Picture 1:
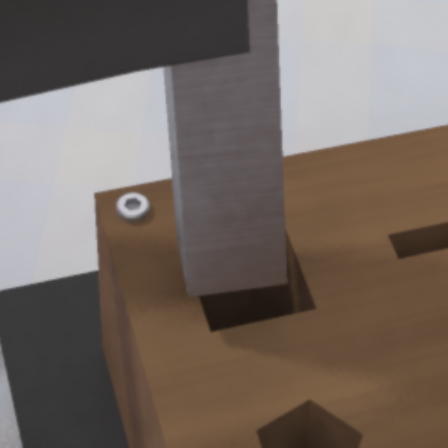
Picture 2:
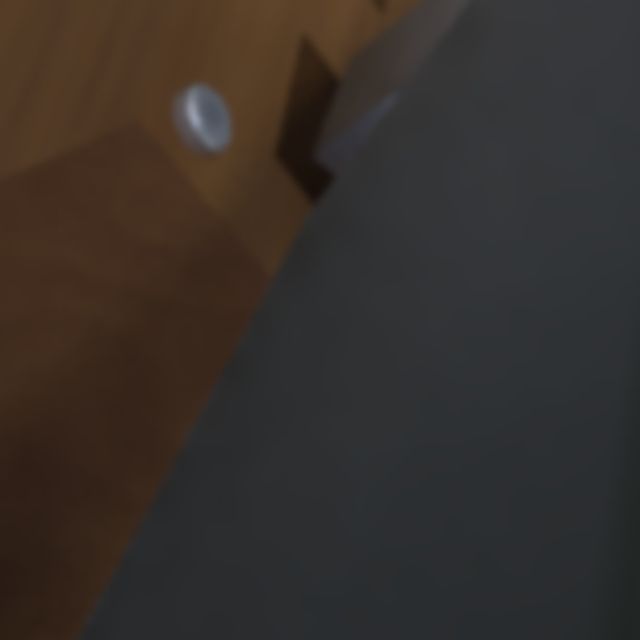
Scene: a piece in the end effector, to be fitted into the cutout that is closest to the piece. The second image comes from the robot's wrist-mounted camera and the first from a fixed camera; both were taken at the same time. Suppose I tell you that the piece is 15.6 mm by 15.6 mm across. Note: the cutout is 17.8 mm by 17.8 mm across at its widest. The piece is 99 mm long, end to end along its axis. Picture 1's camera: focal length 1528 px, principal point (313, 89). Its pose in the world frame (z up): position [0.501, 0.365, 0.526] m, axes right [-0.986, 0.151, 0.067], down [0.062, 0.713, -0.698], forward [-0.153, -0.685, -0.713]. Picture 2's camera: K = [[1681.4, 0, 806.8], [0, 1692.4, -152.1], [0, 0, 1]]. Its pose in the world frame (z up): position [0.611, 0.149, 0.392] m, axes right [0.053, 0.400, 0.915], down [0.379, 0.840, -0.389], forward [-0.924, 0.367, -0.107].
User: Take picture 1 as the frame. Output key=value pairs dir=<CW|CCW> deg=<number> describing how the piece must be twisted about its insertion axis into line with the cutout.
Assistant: dir=CCW deg=7

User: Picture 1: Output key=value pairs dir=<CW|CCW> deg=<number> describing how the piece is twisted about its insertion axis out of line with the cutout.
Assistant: dir=CW deg=7

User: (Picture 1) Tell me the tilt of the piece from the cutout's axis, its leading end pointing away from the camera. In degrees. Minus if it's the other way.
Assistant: -15

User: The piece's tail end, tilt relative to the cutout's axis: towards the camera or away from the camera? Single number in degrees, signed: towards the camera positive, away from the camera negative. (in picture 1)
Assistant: -15

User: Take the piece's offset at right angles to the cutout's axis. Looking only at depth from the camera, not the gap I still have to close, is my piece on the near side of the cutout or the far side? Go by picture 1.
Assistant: It's on the near side.

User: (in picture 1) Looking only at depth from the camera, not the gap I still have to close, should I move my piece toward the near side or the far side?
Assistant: Toward the far side.

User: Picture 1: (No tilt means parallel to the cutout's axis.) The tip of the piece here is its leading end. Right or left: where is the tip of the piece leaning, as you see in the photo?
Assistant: right

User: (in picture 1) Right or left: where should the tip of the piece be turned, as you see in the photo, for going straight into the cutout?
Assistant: left

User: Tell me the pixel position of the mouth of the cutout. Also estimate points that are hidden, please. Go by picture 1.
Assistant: (248, 277)

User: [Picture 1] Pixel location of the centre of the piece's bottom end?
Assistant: (230, 260)

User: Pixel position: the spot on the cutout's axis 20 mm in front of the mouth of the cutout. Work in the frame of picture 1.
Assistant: (253, 198)

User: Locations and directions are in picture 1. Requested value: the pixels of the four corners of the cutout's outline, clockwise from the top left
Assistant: (182, 247), (284, 226), (316, 308), (210, 332)

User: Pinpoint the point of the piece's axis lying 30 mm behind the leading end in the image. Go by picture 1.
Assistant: (221, 100)

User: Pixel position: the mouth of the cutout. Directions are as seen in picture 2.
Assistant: (340, 157)

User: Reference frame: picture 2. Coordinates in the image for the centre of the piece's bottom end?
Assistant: (395, 159)

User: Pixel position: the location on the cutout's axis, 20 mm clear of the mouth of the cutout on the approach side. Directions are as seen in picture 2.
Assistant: (533, 76)

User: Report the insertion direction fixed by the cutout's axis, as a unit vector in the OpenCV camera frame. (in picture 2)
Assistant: [-0.92, 0.39, 0.11]

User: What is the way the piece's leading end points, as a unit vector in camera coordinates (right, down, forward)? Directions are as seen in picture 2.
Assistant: [-0.77, 0.59, 0.24]

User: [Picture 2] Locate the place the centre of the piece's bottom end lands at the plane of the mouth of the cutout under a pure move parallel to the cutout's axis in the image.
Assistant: (338, 183)

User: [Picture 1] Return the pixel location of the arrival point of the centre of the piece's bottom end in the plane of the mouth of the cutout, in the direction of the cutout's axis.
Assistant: (229, 283)

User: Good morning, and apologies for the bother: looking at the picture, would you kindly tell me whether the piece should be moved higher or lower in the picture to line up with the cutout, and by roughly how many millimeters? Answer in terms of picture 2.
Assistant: Higher, by 2 mm
